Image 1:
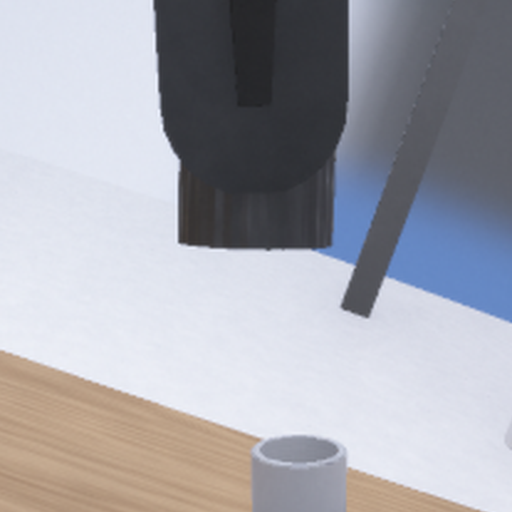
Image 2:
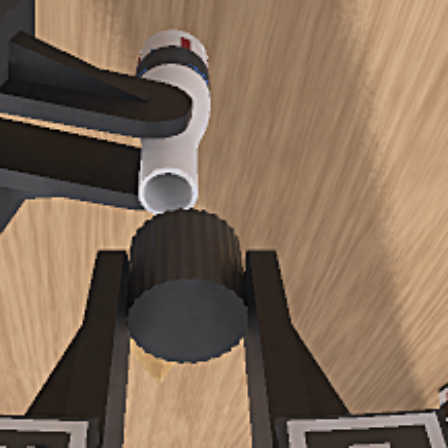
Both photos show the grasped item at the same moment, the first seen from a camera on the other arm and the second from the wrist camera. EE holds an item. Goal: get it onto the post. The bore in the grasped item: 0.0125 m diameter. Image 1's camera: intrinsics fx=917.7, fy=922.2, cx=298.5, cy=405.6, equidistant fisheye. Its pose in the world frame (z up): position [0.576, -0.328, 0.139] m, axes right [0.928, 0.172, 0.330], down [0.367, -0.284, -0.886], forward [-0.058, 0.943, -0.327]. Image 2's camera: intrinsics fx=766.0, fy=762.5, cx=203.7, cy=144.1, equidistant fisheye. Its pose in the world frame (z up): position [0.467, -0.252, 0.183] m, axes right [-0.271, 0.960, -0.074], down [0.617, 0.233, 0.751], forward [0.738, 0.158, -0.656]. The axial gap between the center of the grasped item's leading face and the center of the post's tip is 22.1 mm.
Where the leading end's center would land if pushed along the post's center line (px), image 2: (185, 172)
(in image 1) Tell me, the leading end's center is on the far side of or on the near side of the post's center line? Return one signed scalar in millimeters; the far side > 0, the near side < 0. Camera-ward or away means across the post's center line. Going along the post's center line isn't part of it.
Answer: 2.6
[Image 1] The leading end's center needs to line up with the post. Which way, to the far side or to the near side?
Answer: Near side
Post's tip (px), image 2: (168, 193)
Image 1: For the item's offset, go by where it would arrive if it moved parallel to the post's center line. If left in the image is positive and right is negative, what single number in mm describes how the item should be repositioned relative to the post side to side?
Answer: -4.6 mm
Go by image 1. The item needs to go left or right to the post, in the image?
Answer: Right
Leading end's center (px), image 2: (185, 251)
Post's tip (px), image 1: (299, 449)
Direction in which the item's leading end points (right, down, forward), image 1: [-0.03, 0.97, 0.26]
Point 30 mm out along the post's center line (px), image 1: (299, 168)
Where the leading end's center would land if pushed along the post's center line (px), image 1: (257, 441)
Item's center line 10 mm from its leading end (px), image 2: (187, 298)
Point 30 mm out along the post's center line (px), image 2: (164, 309)
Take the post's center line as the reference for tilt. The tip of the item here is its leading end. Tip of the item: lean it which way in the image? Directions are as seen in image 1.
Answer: Right
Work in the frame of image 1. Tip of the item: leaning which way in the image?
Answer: Left
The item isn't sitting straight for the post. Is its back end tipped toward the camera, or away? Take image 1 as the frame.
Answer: Away
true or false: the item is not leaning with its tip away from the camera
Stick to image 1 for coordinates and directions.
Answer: true
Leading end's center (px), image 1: (255, 242)
